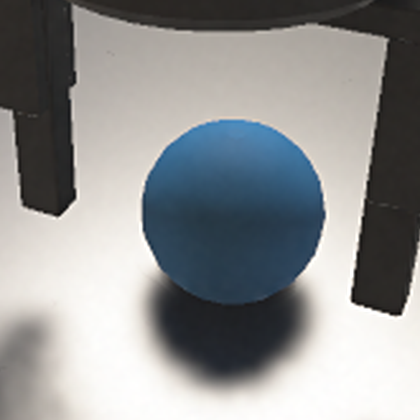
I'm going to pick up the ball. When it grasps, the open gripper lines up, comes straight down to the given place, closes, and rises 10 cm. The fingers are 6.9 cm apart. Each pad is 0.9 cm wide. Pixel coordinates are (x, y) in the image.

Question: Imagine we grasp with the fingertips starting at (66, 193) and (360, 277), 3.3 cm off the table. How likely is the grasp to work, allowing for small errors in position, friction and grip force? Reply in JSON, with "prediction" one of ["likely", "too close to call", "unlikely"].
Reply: {"prediction": "unlikely"}
